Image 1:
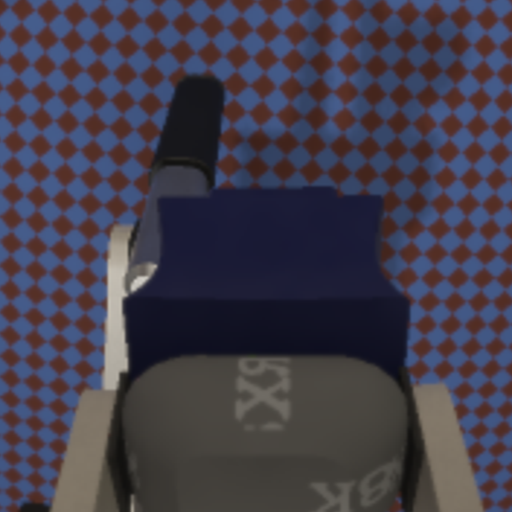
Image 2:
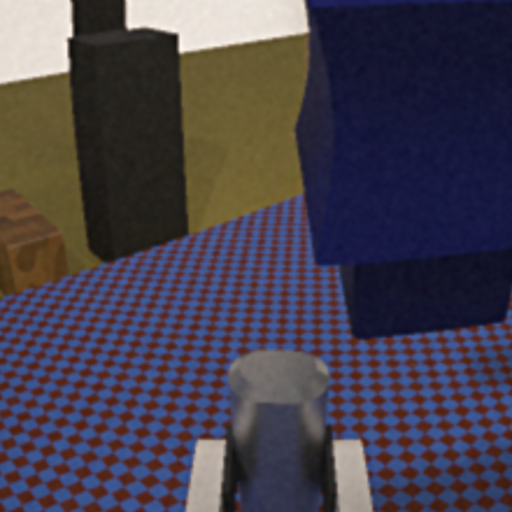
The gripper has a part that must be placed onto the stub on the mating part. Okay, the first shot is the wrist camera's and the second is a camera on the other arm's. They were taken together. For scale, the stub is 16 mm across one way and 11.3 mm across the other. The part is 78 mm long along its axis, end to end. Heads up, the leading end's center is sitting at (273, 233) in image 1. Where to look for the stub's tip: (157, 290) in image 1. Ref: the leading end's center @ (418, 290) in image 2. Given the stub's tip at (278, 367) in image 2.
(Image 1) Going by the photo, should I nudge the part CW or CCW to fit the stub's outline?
Nudge it 5° CW.

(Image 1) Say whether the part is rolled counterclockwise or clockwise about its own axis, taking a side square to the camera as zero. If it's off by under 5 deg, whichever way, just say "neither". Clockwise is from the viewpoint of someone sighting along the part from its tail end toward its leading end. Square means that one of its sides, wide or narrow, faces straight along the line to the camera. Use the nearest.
neither

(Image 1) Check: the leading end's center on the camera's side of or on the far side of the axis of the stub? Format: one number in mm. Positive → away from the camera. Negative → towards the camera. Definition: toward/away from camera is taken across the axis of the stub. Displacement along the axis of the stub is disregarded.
-18.0

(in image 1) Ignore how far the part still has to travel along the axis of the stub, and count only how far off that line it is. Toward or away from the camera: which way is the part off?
Toward the camera

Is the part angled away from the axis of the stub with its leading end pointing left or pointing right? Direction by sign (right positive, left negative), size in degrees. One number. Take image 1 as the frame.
2

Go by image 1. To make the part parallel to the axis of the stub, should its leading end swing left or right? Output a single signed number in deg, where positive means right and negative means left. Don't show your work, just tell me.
-2

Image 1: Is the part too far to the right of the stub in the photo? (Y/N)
Y

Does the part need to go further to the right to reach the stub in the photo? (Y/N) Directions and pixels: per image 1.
N
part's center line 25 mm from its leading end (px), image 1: (271, 294)
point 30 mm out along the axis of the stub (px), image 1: (141, 370)
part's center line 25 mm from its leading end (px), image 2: (430, 170)
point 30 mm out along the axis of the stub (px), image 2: (277, 212)
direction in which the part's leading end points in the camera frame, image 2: [0.04, 0.91, 0.41]
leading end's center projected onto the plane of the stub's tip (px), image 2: (417, 295)
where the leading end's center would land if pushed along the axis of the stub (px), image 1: (273, 230)

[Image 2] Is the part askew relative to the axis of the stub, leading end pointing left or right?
right

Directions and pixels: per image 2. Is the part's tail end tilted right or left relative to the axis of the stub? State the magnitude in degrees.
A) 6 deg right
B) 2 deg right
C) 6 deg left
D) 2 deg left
D
